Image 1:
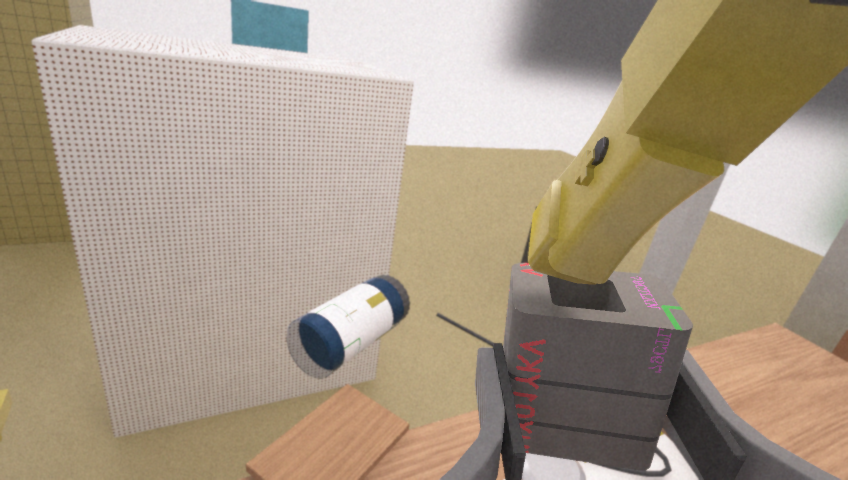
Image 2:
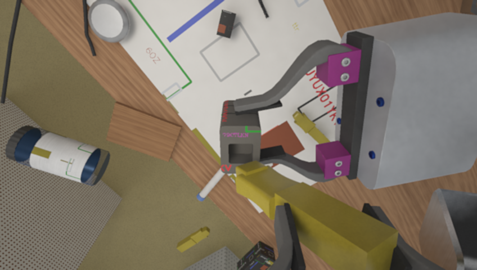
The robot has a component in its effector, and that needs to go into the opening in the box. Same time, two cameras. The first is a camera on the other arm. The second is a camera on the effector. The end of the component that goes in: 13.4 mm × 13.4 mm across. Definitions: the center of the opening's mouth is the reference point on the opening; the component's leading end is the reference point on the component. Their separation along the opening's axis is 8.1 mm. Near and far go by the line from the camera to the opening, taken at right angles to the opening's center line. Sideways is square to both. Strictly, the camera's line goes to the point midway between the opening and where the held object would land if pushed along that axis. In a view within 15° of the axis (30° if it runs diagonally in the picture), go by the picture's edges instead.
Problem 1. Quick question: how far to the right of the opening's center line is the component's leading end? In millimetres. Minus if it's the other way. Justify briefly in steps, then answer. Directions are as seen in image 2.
Tip at x=243, y=172, opening at x=240, y=153
Gap along the axis ≈ 8.1 mm
Pushed straight in, it lands at x=243, y=163
Its miss has a component of 2.6 px right
Scale that way ≈ 1.76 px/mm
Offset = 2.6 / 1.76 = 1.5 mm
So: 1.5
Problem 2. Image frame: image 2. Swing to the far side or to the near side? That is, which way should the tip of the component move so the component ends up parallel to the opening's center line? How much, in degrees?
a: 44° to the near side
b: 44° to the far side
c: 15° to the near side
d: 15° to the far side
c
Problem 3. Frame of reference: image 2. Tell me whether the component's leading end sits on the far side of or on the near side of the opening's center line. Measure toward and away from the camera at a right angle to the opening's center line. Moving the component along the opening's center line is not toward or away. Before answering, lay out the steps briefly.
Image 2: tip at x=243, y=172, opening at x=240, y=153
Image 1: tip at x=556, y=255, opening at x=583, y=291
Let g be the gap along the axis, d the offset away from image 2's camera, and s the offset to the right in image 2
s ≈ 1.5 mm
In image 2 it looks 10.2 mm out along the axis: 0.58 g + 0.82 d - 0.01 s = 10.2
In image 1 it looks 5.8 mm out along the axis: 0.89 g - 0.12 d - 0.44 s = 5.8
Solving: g = 8.2 mm, d = 6.7 mm
So: Far side
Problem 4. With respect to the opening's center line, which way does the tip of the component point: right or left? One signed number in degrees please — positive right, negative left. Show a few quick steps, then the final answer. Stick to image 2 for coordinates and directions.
Tip at x=243, y=172
50 mm back along its center line: x=314, y=217
If it were straight, that would be at x=246, y=258
The difference has a component of 69.3 px right
At about 2.66 px/mm, that's 69.3 / 2.66 = 26.1 mm
Its back end leans asin(26.1 / 50) = 31° that way, so its tip points left
So: -31
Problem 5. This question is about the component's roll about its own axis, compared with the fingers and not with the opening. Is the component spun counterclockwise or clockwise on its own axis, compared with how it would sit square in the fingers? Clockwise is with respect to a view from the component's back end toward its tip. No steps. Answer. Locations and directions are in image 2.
Counterclockwise
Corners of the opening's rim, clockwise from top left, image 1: x=546, y=273, x=611, y=279, x=627, y=313, x=552, y=305
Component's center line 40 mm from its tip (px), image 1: x=694, y=85
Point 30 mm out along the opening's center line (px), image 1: x=611, y=143
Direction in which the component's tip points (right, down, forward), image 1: [-0.17, 0.55, 0.82]
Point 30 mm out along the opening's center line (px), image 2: x=241, y=191
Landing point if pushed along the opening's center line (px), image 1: x=551, y=292
